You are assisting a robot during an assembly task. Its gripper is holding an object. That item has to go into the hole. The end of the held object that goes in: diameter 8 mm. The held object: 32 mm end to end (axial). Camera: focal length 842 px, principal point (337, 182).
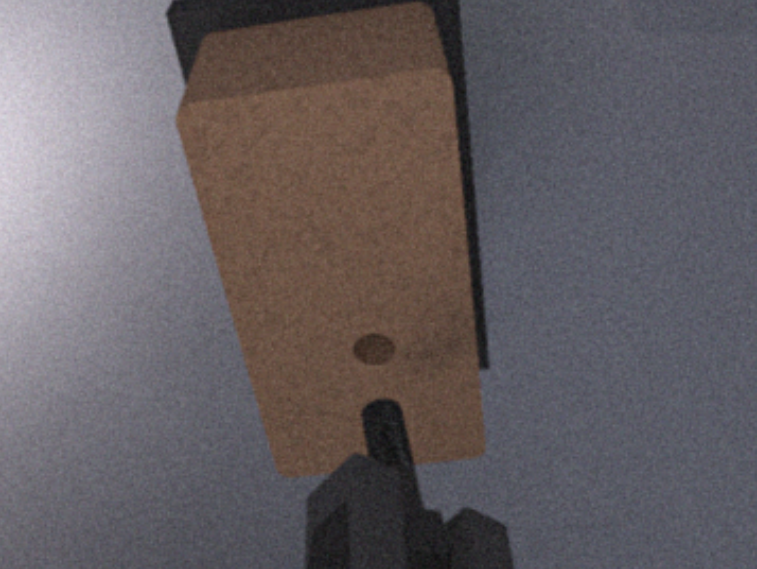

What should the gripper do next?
Swing the object's rear end 7° left and 4° toward the camera, pivoting on its tip. Move the object 0.6 mm left and 7.0 mm toward the camera. Then slide it straight in.
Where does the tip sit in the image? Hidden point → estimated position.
(381, 411)
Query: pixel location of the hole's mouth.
(374, 349)
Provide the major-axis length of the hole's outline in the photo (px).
43 px
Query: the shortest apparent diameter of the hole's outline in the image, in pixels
32 px
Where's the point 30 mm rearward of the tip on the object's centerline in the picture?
(411, 561)
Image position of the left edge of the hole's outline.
(352, 350)
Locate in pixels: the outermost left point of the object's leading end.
(360, 413)
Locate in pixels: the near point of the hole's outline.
(373, 333)
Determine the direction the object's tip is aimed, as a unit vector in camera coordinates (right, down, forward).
[-0.12, -0.58, 0.81]
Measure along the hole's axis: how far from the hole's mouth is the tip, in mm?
9.1 mm
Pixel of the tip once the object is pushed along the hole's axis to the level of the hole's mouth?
(378, 376)
